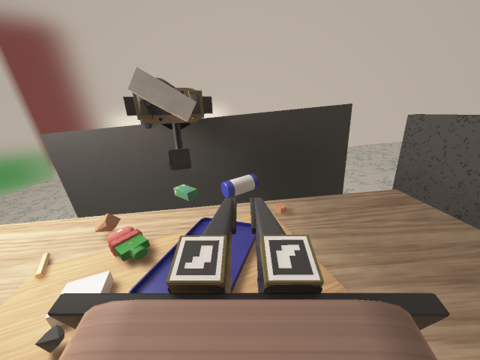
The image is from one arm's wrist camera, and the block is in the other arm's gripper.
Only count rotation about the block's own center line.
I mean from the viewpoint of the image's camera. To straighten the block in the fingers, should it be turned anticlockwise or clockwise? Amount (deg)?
Anticlockwise, 31°
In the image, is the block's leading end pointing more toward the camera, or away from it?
Toward
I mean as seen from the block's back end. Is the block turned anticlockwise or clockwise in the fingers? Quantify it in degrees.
Anticlockwise, 31°
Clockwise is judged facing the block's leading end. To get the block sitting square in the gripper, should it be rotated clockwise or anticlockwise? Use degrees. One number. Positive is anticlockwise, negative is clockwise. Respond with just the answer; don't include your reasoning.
31
